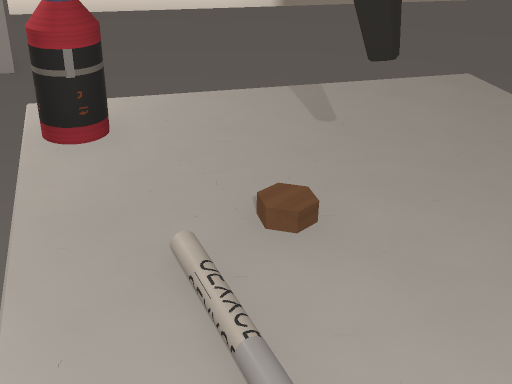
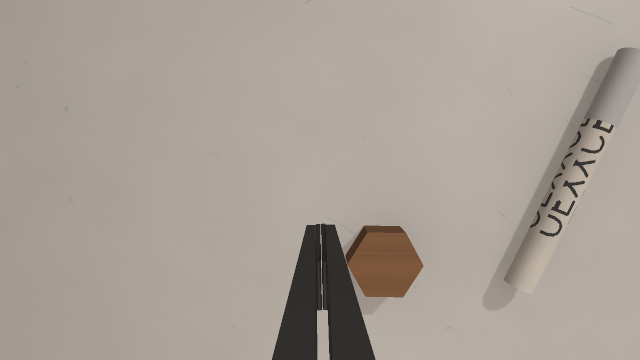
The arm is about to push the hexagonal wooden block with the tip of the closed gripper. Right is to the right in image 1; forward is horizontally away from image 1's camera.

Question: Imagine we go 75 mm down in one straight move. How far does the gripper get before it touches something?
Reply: All the way
